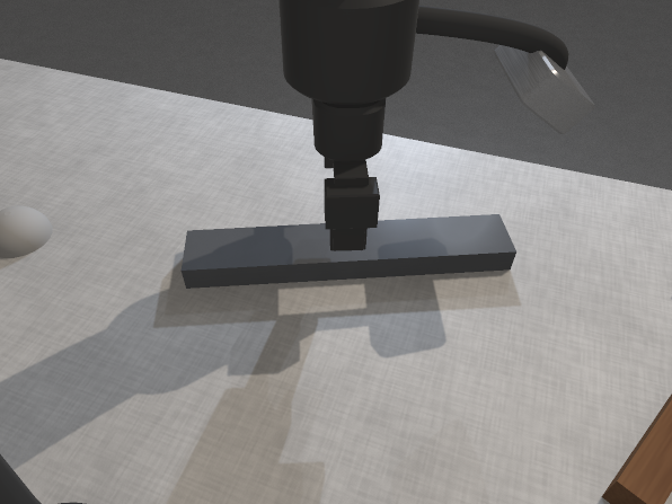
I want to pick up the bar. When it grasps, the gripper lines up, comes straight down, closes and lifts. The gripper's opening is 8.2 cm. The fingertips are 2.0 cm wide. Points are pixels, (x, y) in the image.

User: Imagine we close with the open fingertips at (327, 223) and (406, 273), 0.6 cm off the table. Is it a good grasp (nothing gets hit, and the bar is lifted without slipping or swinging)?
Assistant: No.
